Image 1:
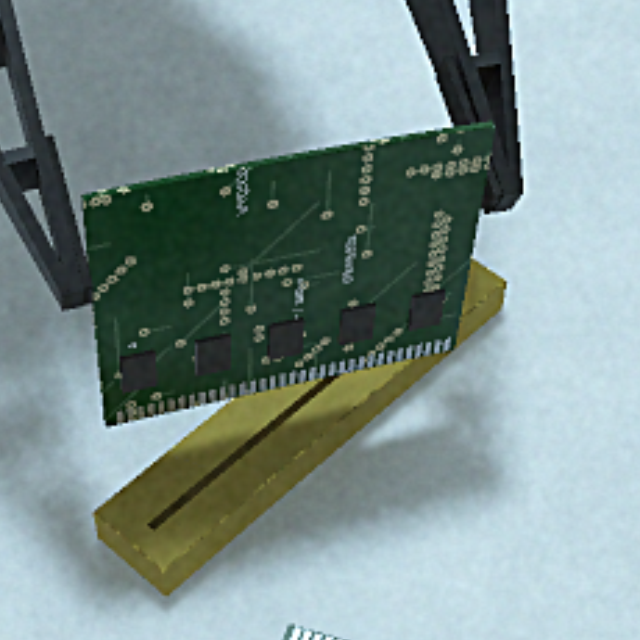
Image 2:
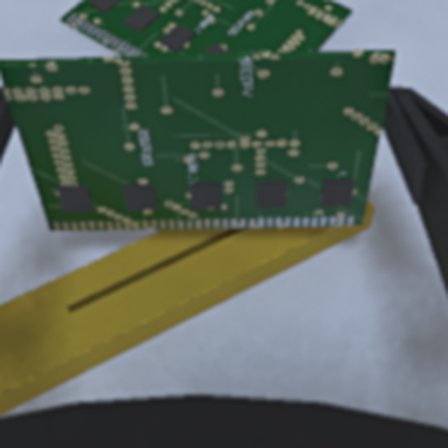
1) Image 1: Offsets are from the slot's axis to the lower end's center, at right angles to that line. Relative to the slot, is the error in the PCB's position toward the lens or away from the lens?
Away from the lens
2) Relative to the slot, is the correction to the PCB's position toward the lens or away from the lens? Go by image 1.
Toward the lens
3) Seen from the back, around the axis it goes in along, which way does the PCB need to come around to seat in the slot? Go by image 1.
Counterclockwise
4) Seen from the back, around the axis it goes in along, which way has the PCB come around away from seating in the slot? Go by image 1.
Clockwise
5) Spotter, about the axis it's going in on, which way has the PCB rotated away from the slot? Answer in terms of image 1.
Clockwise
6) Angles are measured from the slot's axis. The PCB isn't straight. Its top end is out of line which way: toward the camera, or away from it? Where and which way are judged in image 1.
away
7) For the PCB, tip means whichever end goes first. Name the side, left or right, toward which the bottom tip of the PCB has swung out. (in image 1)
left
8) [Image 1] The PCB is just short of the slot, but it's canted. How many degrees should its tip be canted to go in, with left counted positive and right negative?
-2°
